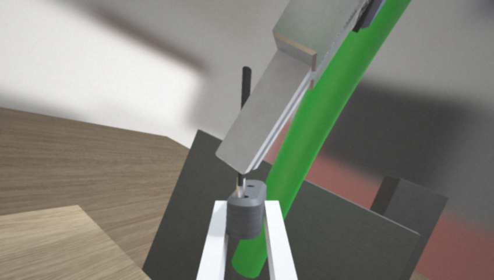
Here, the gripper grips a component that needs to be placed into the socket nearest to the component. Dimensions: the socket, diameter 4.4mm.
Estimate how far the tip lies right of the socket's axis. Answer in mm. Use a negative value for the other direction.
-1.7

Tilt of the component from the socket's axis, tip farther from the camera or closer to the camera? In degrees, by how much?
Closer, 1°

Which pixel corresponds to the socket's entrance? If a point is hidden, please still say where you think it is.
(244, 196)

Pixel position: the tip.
(240, 196)

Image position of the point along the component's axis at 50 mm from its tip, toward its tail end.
(246, 83)

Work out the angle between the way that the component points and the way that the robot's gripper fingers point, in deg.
30°

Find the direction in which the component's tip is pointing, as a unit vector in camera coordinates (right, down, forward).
[-0.05, 1.00, -0.01]

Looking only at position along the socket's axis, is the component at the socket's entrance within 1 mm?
Yes

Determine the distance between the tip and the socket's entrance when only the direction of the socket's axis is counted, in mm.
0.2 mm

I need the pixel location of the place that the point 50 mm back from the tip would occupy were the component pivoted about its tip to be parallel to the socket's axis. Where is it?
(245, 83)

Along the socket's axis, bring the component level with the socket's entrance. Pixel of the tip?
(240, 197)

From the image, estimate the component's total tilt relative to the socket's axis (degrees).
1°
